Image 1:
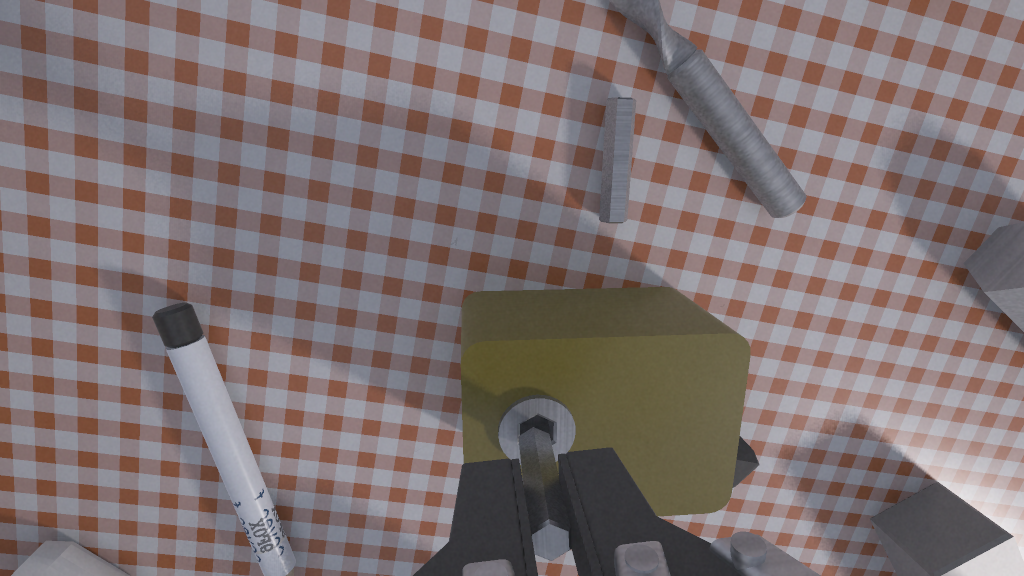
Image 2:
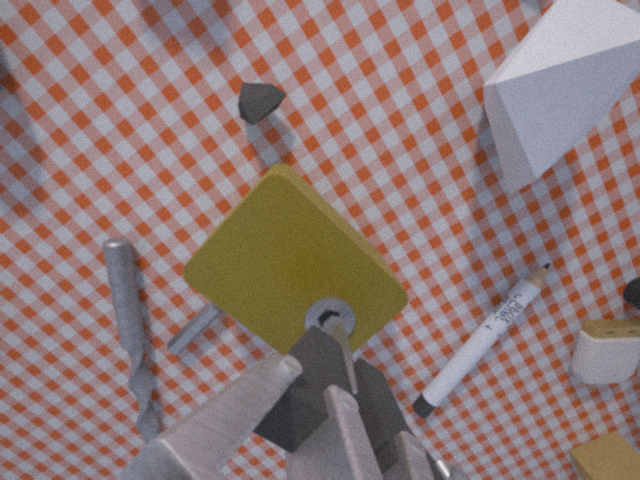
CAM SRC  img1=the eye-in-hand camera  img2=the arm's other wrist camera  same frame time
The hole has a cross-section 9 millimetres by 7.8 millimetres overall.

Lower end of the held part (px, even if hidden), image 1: (534, 442)
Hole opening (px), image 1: (537, 433)
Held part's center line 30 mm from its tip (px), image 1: (548, 531)
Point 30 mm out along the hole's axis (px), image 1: (560, 526)
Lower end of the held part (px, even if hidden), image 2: (334, 324)
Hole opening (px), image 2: (330, 321)
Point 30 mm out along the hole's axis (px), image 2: (340, 382)
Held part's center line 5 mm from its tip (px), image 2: (336, 333)
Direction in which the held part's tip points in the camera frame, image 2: [-0.06, -0.38, 0.92]
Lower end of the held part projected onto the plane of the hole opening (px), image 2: (334, 321)
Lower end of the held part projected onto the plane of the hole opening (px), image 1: (533, 437)

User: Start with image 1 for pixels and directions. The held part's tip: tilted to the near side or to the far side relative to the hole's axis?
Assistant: Far side

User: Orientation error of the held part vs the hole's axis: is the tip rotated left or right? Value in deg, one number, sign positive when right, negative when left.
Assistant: +2

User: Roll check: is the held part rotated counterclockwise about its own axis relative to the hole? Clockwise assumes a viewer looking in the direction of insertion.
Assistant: Yes
